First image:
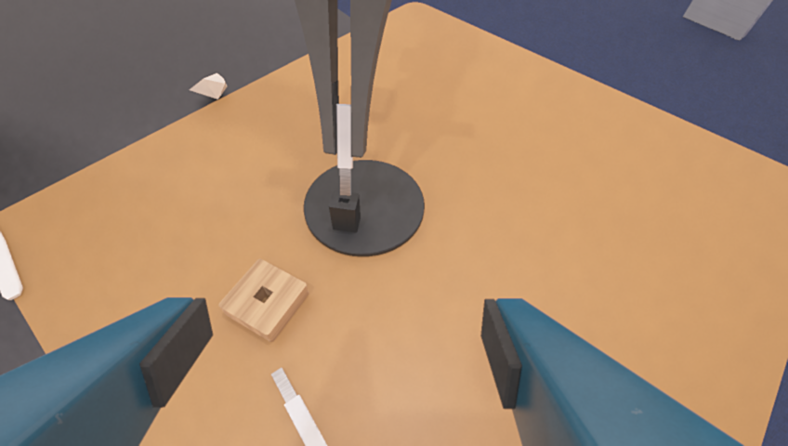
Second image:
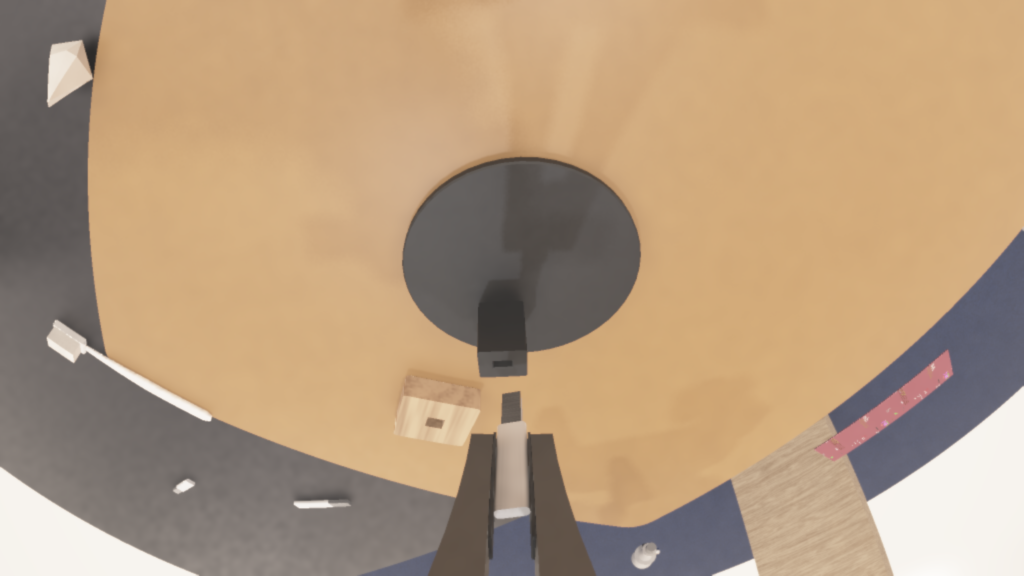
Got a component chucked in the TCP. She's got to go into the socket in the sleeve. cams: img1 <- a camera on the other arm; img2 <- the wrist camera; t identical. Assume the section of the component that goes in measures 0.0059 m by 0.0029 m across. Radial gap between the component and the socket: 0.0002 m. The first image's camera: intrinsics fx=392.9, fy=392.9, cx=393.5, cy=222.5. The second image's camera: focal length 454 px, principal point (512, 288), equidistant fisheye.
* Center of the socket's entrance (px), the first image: (343, 200)
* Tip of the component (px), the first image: (345, 194)
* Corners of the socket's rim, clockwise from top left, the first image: (339, 197), (349, 198), (348, 202), (338, 201)
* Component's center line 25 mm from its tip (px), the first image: (345, 153)
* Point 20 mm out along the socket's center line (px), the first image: (341, 177)
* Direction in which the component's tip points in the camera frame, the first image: [-0.06, 0.84, 0.53]
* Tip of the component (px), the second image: (512, 395)
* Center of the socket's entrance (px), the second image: (502, 364)
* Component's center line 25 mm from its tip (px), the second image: (512, 443)
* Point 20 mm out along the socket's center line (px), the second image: (504, 415)
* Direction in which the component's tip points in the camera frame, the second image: [0.00, -0.32, 0.95]
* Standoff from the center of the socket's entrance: 10.2 mm
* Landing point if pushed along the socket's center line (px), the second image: (510, 371)
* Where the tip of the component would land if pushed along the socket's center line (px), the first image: (346, 205)
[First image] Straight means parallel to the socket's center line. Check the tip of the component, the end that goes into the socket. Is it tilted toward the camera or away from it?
Toward the camera
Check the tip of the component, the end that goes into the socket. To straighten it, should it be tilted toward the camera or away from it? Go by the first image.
Away from it
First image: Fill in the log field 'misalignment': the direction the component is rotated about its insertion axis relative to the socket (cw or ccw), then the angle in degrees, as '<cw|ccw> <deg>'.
ccw 9
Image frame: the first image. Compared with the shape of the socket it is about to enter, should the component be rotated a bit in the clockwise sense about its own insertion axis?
Yes
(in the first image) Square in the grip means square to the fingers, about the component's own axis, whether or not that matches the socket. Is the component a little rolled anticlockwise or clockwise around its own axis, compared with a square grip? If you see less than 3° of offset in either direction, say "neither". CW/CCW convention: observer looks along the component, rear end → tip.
Anticlockwise
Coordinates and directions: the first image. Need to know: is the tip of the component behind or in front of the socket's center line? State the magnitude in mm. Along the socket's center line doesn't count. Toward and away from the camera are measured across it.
4.2 mm in front
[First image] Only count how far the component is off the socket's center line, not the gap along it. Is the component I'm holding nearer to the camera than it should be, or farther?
It's nearer than it should be.
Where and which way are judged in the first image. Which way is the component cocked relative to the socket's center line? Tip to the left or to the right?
Left
